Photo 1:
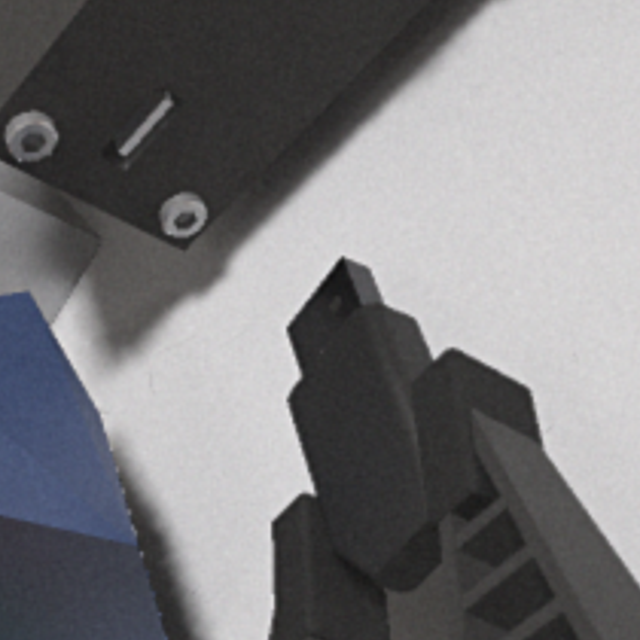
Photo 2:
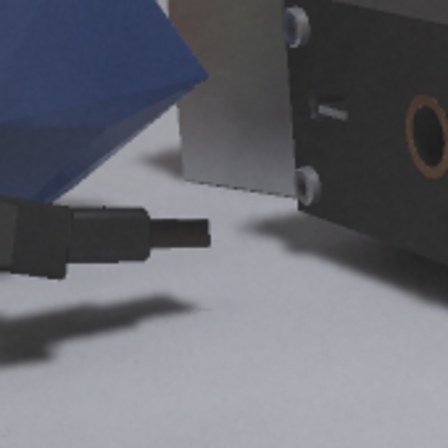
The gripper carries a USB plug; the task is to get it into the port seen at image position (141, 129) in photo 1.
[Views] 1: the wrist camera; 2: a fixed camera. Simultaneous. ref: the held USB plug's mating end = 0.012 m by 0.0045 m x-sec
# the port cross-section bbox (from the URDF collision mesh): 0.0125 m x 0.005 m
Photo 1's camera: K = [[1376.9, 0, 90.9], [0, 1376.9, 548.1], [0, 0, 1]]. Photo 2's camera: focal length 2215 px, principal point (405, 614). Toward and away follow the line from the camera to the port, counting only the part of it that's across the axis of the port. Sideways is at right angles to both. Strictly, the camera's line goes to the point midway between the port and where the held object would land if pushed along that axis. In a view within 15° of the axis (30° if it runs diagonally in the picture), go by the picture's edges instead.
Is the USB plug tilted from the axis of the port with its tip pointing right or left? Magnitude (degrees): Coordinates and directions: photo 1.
right, 3°

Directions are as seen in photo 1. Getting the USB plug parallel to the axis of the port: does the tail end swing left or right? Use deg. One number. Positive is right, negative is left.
+3

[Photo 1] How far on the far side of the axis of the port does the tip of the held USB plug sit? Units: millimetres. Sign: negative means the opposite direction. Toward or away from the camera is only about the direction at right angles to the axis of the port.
+9.2

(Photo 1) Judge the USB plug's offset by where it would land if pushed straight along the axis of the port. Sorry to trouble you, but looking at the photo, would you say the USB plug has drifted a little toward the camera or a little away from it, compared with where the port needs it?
away

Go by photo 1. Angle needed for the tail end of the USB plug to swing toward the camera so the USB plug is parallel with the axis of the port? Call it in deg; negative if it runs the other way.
-10

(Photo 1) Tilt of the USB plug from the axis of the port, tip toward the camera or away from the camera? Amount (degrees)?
away, 10°

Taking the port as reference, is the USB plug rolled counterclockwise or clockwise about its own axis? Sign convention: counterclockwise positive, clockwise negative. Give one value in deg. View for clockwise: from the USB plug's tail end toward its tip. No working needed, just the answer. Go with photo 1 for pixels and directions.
+9

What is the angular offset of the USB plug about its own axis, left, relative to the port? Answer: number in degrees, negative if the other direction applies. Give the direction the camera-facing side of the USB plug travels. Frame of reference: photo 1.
+9
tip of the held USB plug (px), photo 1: (326, 298)
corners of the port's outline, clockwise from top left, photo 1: (158, 85), (186, 102), (125, 170), (97, 155)
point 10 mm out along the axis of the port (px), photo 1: (160, 179)
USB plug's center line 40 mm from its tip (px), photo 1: (414, 536)
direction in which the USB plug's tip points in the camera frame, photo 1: [-0.11, -0.73, 0.67]
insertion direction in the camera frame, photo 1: [-0.22, -0.81, 0.55]
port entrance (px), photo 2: (328, 108)
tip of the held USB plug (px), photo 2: (192, 232)
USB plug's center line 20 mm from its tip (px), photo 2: (82, 234)
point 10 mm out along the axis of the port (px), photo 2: (276, 117)
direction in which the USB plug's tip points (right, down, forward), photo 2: [0.82, -0.11, 0.56]
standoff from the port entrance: 30.9 mm
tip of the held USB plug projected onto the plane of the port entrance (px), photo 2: (354, 200)
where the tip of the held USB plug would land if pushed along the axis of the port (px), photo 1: (255, 135)

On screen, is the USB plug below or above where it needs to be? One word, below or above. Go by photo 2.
below

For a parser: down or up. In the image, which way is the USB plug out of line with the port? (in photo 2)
down
